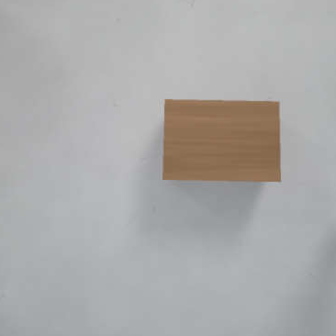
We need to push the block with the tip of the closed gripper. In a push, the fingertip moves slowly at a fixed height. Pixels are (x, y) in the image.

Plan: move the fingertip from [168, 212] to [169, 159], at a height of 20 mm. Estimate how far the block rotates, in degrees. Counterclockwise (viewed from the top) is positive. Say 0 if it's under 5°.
-21
